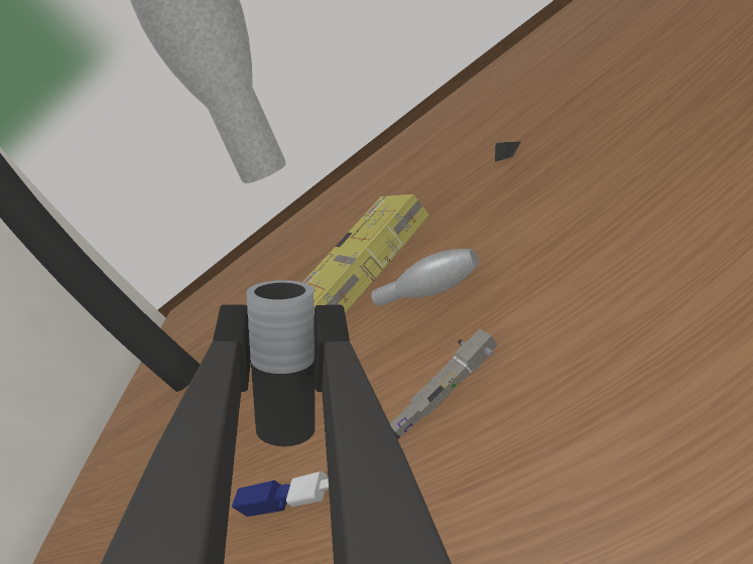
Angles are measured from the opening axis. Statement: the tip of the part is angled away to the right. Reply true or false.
true

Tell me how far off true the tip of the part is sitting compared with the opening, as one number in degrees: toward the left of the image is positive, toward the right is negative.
-22°

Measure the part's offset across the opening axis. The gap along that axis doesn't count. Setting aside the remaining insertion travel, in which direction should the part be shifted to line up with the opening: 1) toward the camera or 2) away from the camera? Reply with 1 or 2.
2

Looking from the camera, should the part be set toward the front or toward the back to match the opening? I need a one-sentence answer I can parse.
It should be set toward the back.

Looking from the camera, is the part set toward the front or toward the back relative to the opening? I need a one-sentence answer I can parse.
It is set toward the front.

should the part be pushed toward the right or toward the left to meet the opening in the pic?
toward the right

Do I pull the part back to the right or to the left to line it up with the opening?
right

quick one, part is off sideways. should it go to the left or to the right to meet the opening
to the right

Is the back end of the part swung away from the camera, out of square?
No

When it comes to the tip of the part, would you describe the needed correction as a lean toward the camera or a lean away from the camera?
Toward
